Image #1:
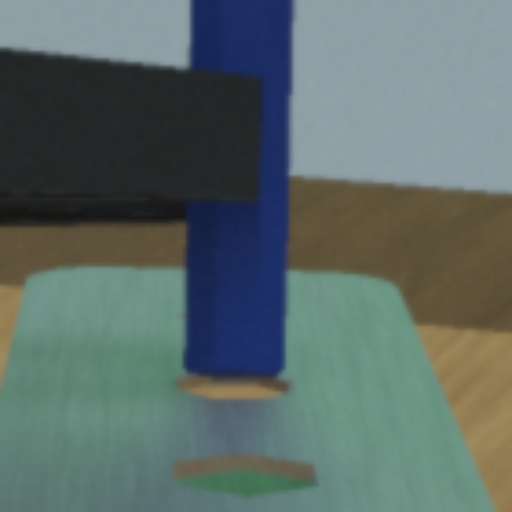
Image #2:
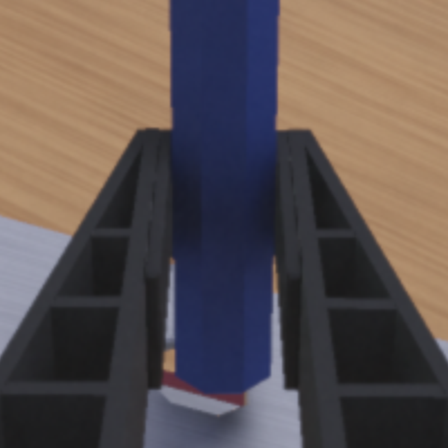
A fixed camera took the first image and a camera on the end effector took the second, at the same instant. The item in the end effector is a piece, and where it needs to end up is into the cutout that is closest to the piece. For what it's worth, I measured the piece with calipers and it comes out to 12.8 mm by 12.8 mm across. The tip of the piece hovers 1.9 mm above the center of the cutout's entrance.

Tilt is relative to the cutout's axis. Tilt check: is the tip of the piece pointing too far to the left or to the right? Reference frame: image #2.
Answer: right
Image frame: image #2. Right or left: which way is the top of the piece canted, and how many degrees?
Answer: Left, 17.4 degrees
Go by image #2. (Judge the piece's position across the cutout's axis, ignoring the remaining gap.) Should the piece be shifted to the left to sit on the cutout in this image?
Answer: Yes
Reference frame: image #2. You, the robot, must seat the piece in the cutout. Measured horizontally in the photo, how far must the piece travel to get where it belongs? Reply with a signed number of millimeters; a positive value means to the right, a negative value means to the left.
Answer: -3 mm
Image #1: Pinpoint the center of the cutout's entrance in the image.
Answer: (234, 383)
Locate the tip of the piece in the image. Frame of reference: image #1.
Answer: (233, 374)
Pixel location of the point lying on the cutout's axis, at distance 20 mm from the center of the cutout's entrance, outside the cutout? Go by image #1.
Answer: (237, 225)
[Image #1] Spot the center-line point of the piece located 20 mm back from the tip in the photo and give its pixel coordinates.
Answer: (237, 213)
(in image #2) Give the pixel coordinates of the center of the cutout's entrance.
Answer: (196, 374)
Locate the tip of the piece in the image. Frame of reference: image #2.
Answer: (223, 370)
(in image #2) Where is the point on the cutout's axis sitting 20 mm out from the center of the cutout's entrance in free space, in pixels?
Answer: (242, 252)
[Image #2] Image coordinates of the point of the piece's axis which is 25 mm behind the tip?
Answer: (223, 205)
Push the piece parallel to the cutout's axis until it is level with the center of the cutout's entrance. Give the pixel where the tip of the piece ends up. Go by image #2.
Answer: (218, 381)
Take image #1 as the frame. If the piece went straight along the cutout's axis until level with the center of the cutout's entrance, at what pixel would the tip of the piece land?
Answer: (233, 389)
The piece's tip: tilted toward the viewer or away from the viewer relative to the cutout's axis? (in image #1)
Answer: toward
